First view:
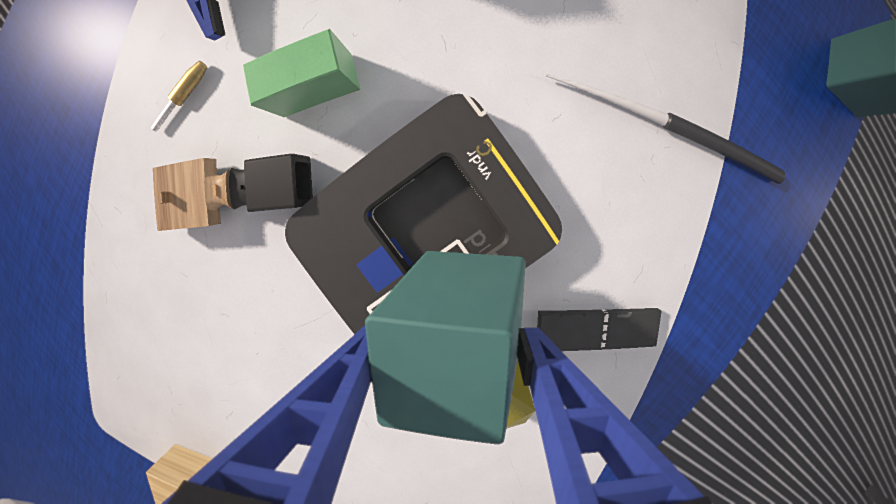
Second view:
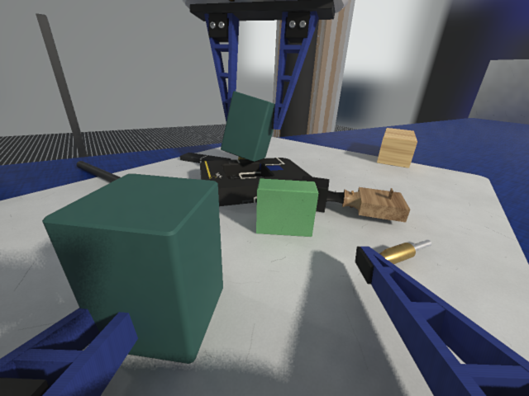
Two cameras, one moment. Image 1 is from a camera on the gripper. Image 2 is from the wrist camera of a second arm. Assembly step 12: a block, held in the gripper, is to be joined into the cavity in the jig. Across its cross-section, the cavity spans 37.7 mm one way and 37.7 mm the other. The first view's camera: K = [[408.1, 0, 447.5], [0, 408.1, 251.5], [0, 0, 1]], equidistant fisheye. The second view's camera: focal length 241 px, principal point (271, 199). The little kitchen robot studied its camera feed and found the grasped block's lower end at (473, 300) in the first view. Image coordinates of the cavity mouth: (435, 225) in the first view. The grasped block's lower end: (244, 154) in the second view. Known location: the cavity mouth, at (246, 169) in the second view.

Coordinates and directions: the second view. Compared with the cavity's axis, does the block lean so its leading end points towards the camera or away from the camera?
Towards

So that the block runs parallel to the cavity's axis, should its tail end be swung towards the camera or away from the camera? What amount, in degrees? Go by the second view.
Towards, 4 degrees

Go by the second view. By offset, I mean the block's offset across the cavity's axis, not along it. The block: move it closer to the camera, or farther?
Closer

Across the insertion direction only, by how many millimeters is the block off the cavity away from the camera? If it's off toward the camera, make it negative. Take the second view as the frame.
+28.7 mm

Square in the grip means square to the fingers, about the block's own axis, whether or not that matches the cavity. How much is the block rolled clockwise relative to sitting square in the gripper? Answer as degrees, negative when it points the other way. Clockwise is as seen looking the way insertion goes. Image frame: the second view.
-1

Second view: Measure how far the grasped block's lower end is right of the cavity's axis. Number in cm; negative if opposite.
-0.26

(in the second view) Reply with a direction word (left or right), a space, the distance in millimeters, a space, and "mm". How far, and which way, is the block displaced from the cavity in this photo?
left 2.6 mm

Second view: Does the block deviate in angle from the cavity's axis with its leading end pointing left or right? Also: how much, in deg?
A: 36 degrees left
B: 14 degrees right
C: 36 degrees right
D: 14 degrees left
D

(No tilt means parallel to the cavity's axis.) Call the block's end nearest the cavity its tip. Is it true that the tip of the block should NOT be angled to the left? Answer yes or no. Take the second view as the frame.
yes

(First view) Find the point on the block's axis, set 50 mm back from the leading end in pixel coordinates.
(438, 383)

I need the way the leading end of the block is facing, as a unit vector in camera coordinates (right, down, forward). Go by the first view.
[0.23, -0.31, 0.92]

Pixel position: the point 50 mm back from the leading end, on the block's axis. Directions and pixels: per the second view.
(257, 100)

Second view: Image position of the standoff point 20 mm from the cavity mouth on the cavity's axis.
(246, 147)

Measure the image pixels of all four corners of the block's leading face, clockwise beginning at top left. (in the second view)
(220, 149), (235, 147), (265, 158), (253, 161)

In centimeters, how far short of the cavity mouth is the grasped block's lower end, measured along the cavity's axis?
0.59 cm

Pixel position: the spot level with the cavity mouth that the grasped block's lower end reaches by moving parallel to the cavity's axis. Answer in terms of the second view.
(244, 160)

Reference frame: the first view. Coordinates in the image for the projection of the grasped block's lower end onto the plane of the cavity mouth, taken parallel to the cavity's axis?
(473, 295)

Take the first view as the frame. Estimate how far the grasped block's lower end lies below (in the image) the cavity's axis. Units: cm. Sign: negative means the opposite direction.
+2.55
